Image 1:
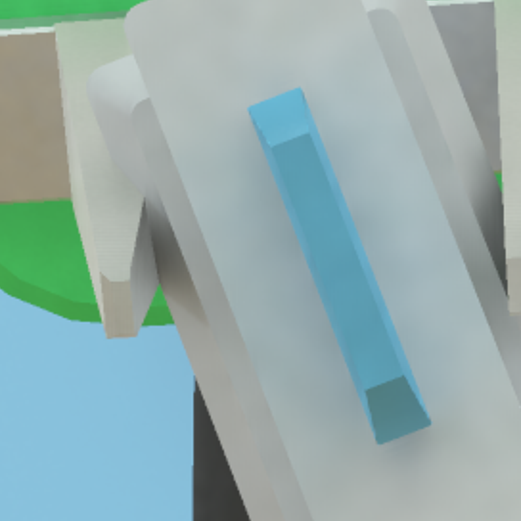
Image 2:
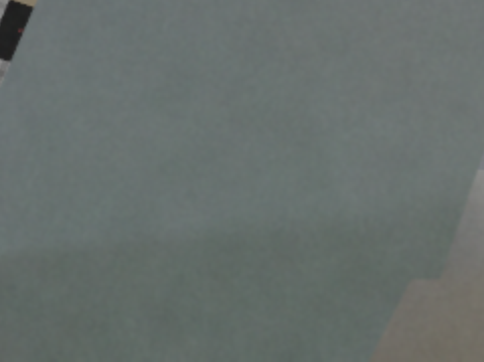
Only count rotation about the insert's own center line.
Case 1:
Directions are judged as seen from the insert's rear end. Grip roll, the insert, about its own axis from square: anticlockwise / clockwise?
Clockwise
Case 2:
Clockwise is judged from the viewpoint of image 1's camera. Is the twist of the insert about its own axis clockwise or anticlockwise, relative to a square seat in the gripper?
Anticlockwise
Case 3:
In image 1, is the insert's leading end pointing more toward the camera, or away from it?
Toward
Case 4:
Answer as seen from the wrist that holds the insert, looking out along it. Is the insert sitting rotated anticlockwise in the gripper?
No
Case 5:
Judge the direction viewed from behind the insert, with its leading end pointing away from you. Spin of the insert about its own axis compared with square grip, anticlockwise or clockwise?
Clockwise
